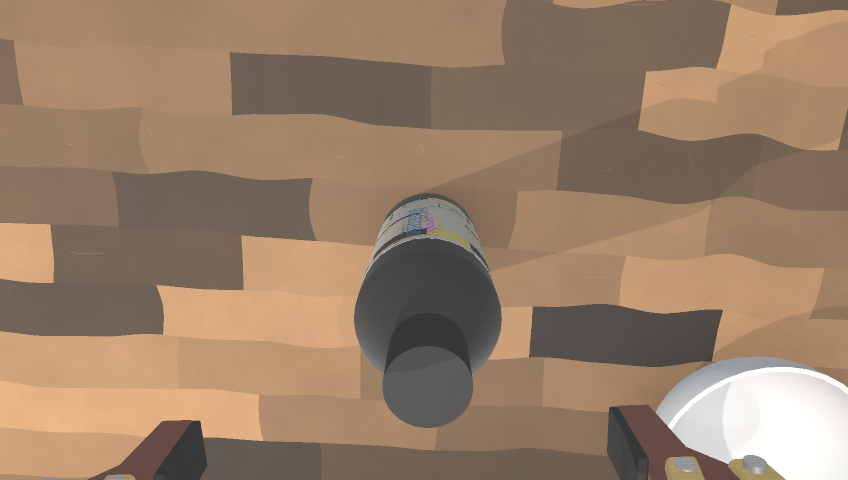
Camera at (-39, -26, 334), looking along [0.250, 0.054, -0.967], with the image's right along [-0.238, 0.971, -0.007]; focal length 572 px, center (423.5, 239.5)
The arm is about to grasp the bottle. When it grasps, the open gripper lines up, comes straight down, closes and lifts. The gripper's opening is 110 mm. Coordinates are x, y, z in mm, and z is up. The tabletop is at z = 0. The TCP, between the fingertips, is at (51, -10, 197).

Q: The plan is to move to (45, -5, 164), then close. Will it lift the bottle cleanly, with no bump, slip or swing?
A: Yes.
